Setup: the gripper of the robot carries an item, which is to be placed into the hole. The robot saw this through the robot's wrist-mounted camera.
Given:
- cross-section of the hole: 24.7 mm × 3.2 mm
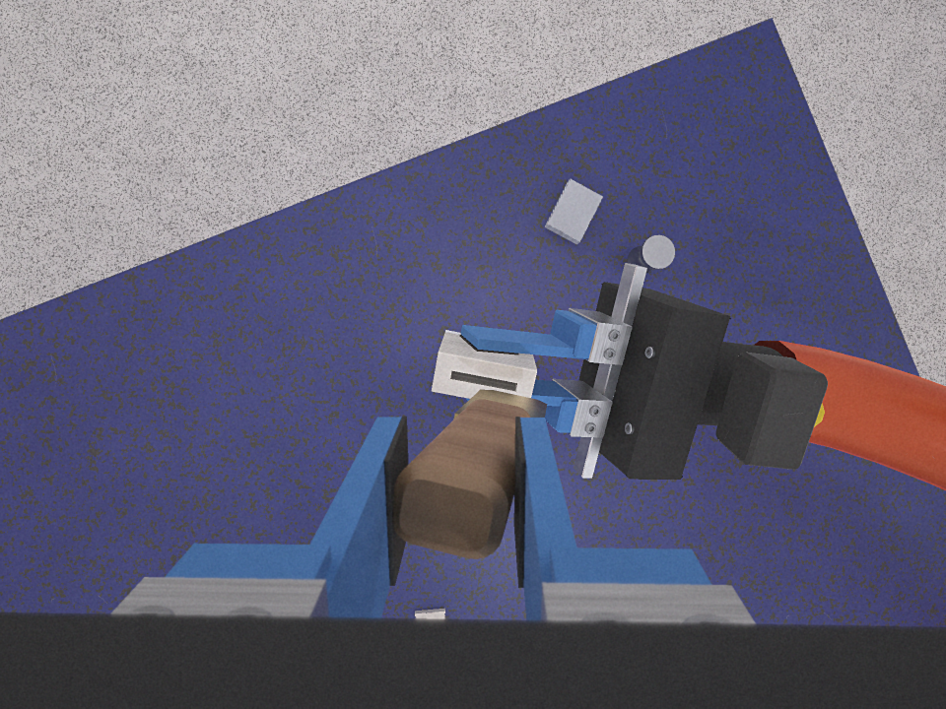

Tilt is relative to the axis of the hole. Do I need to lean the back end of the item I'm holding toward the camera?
No.
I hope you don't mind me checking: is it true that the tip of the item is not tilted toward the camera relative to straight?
Yes
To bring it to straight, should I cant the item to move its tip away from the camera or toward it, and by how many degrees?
Tip toward the camera, 11°
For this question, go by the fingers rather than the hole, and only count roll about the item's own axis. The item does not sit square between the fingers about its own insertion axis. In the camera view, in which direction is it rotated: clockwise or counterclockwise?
Clockwise
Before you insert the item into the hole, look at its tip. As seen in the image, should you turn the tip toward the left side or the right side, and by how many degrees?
The left side, 6 degrees
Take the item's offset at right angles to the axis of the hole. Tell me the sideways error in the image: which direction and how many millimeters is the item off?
Right, 11.0 mm
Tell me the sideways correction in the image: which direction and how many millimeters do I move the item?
Left, 11.0 mm
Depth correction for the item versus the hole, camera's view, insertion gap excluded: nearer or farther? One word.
nearer
